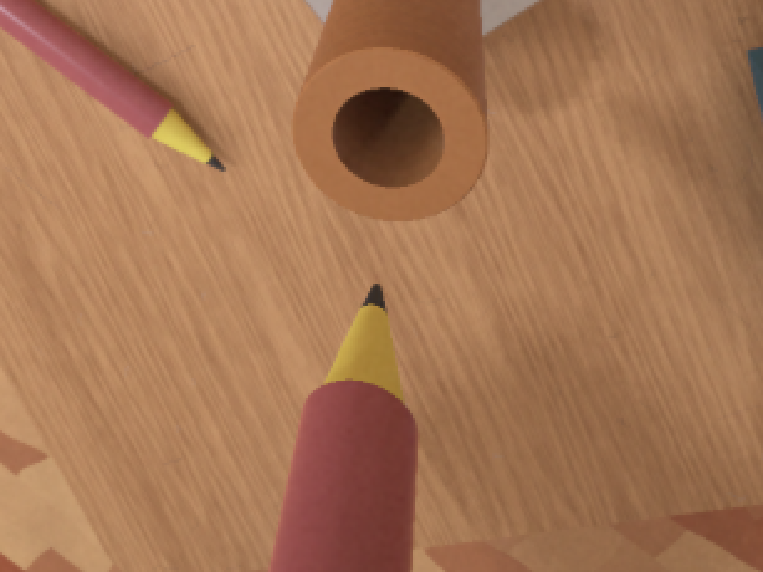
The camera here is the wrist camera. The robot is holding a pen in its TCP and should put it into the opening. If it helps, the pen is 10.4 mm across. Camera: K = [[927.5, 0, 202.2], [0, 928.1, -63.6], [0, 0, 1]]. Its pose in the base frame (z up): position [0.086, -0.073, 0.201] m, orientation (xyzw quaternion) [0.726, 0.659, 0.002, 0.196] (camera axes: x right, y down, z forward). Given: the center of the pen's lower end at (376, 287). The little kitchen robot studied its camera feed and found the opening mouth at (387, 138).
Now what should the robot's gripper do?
It's lined up and straight, so guide it straight in.
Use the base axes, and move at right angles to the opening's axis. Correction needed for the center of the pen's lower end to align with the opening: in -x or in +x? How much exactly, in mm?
+x, 1 mm
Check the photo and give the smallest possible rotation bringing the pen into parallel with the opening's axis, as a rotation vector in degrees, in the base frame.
[0, 0, 0]
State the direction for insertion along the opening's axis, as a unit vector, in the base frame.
[0.00, 0.00, -1.00]
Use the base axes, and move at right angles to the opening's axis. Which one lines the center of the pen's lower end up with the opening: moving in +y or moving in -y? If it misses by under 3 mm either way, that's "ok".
ok
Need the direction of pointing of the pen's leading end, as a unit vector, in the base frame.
[0.00, 0.00, -1.00]
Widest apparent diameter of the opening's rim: 114 px
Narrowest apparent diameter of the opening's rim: 98 px
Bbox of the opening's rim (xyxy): [331, 87, 444, 187]
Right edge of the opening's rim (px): (444, 148)
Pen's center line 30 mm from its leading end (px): (345, 530)
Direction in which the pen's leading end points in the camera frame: [0.26, -0.29, 0.92]
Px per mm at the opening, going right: 7.1
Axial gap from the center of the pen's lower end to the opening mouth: 35 mm
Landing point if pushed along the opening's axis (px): (397, 130)
